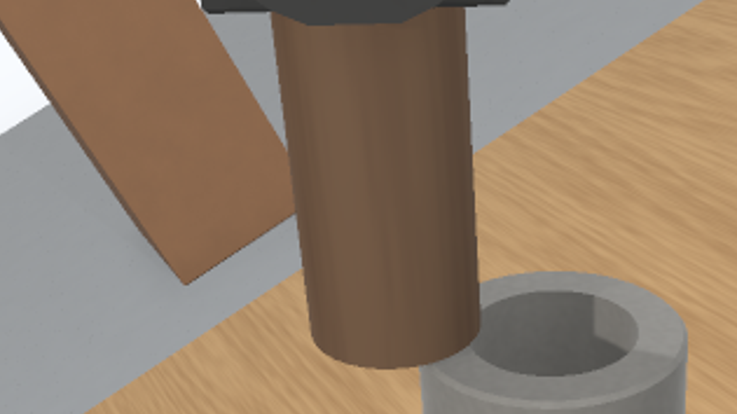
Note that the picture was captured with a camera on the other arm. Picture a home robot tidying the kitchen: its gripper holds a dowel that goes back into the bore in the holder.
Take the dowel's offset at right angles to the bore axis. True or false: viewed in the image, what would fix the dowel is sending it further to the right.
True
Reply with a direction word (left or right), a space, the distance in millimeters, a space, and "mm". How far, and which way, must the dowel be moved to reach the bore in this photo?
right 12 mm
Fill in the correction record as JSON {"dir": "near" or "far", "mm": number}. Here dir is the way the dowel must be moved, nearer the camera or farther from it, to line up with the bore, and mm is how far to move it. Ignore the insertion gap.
{"dir": "near", "mm": 1}
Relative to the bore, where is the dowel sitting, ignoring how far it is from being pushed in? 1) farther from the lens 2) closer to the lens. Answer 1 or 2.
1
